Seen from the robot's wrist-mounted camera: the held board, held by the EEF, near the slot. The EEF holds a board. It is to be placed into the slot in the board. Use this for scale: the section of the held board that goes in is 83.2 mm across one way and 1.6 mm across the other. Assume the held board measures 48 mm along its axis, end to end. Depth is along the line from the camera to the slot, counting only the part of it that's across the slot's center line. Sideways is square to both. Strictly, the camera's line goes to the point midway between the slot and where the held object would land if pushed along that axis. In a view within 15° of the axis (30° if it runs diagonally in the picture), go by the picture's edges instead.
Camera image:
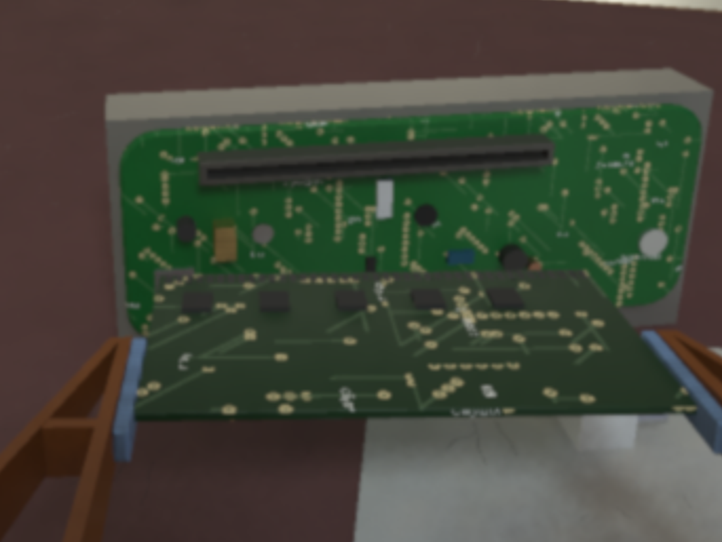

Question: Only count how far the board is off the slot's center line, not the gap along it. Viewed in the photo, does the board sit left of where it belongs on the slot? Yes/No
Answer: Yes

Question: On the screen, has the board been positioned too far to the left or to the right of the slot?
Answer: It has been positioned too far to the left.

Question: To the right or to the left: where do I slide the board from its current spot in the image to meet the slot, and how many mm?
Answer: To the right, 14.1 mm

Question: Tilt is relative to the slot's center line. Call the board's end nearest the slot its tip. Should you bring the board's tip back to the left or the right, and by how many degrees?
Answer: The left, 4°

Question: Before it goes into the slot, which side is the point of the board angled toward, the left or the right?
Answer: It's angled toward the right.

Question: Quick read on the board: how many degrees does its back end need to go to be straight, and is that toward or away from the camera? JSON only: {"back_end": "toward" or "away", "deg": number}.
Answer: {"back_end": "away", "deg": 7}
